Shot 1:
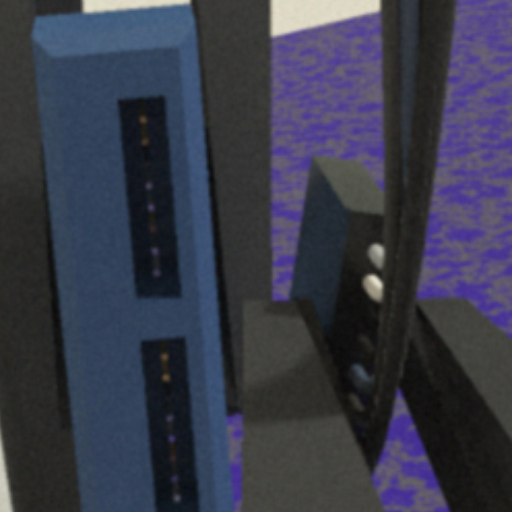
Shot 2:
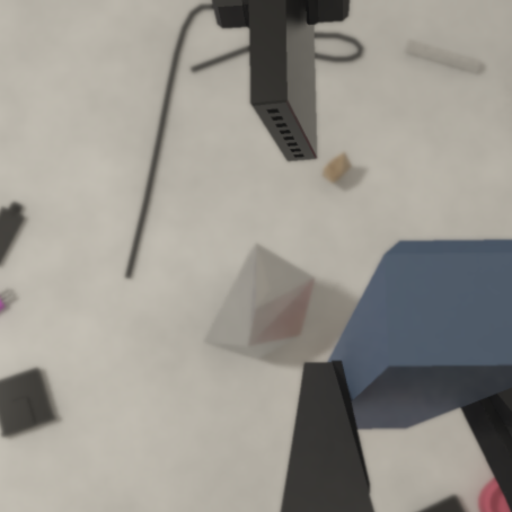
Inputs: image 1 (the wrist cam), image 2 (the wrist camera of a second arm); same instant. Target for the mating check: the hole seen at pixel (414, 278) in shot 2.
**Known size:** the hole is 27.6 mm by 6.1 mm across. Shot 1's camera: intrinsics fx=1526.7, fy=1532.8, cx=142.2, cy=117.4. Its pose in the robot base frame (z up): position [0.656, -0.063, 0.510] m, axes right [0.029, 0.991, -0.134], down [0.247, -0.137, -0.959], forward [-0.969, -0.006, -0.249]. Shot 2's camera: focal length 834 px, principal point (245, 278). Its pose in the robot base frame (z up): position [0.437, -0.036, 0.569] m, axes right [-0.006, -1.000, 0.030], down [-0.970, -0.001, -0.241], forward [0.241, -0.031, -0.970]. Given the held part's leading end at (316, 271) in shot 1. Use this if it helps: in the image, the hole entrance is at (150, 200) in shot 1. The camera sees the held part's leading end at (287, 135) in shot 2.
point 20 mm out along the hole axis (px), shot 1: (156, 251)
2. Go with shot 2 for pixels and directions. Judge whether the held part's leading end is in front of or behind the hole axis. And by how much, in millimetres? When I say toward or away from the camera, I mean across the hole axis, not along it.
behind, 0.6 mm
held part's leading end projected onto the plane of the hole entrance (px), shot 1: (290, 207)
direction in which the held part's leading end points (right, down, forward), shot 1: [-0.02, -0.18, 0.98]
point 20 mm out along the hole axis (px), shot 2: (406, 152)
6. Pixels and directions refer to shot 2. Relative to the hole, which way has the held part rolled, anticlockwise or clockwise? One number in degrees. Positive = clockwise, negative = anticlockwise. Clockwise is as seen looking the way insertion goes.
13
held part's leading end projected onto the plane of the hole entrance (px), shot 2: (289, 284)
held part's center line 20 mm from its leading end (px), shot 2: (284, 17)
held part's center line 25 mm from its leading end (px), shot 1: (351, 342)
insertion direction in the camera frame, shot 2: [0.01, 0.97, -0.24]
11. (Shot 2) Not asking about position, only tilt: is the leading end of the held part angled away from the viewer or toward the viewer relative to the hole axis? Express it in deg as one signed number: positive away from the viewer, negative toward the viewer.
4
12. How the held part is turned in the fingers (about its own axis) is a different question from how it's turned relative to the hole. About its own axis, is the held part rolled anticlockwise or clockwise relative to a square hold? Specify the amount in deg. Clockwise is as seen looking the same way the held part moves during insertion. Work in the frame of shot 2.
clockwise, 8°
